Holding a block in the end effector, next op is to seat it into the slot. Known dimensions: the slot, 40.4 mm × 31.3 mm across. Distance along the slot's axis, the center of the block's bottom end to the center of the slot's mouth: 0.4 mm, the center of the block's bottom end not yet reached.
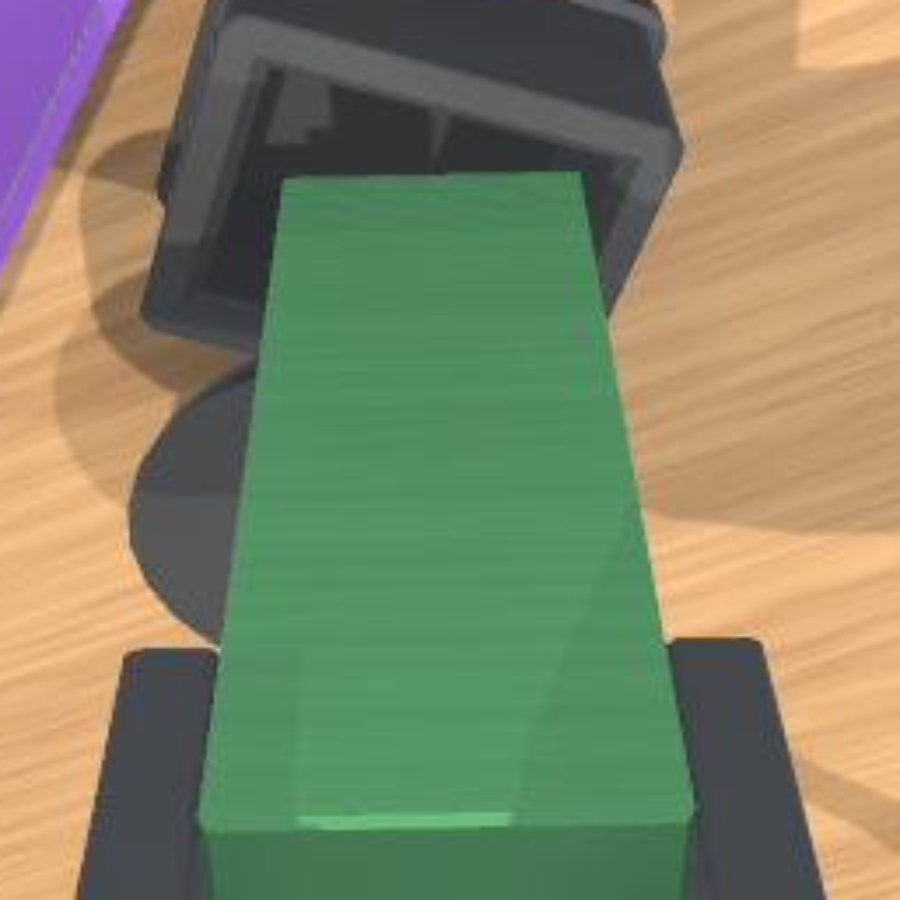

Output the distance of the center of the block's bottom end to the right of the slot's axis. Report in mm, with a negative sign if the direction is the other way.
3.2

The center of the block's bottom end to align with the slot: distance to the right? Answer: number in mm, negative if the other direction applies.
-3.2

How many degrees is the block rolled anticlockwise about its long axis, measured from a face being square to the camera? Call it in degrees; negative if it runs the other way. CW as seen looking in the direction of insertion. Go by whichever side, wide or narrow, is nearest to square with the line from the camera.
0

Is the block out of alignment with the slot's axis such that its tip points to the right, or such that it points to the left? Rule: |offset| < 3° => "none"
none

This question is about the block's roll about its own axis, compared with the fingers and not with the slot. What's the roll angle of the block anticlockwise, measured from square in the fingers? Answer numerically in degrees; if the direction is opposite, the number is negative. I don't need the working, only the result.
0

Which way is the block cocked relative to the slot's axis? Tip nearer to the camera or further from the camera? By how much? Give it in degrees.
0°

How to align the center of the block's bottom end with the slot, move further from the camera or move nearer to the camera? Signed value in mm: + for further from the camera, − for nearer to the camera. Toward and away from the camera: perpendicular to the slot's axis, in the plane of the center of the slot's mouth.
-2.9

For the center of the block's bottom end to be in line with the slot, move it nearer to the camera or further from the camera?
nearer

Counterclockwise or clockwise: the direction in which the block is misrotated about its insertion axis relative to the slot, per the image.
counterclockwise

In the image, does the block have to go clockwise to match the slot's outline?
Yes.

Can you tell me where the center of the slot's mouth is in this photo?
[404, 236]

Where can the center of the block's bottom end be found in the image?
[433, 259]

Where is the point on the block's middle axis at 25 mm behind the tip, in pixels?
[436, 406]

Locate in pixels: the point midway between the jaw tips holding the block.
[444, 732]

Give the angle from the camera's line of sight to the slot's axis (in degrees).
35

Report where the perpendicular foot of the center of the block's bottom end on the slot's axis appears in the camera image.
[404, 238]

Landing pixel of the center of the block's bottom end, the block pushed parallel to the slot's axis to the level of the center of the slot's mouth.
[433, 257]
